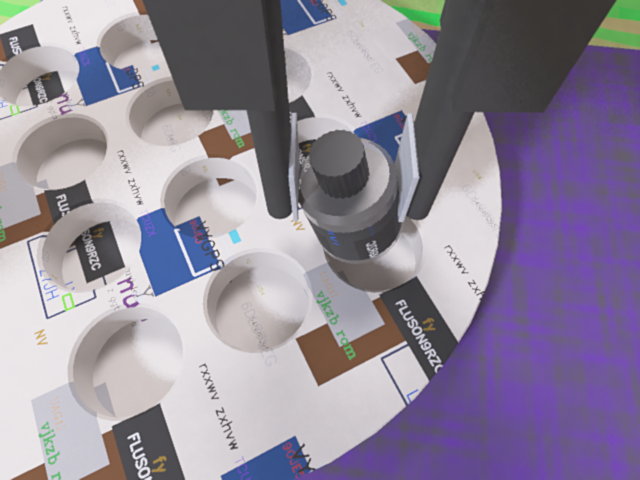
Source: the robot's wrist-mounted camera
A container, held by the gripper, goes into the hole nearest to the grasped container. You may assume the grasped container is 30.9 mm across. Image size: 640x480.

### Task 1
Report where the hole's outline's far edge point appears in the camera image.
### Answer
(383, 202)
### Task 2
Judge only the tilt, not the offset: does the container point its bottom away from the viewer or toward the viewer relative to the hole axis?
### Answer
Away
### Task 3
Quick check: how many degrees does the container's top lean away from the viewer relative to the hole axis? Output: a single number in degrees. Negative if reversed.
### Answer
-3
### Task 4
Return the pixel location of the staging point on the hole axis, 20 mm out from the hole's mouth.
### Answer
(381, 217)
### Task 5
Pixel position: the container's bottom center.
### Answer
(359, 226)
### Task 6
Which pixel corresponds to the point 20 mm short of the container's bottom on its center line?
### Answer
(350, 198)
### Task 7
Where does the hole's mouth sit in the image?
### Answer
(374, 243)
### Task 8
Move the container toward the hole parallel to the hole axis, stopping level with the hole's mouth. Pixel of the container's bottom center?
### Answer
(358, 232)
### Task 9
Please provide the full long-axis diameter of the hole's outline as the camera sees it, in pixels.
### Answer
98
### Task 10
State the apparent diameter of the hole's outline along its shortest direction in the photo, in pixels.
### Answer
87
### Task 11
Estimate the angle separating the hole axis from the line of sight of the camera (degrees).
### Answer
26
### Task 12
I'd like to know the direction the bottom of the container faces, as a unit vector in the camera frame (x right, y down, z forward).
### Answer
[0.22, 0.42, 0.88]
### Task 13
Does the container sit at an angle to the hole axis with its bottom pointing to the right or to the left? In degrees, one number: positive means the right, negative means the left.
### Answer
+12
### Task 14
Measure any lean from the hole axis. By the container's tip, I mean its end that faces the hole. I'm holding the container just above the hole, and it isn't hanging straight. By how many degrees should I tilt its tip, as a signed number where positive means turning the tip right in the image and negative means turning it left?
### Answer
-12°
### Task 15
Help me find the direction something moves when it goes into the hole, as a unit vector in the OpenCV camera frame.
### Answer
[0.00, 0.43, 0.90]
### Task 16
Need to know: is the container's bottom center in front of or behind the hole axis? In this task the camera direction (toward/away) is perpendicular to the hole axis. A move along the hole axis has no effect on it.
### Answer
Behind
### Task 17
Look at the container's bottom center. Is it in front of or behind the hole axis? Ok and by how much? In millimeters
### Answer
2.8 mm behind
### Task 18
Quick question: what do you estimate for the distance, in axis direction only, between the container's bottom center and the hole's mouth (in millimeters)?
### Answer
5.6
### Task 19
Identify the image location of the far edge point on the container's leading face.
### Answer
(366, 194)
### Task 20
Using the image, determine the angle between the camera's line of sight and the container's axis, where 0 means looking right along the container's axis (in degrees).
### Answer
28
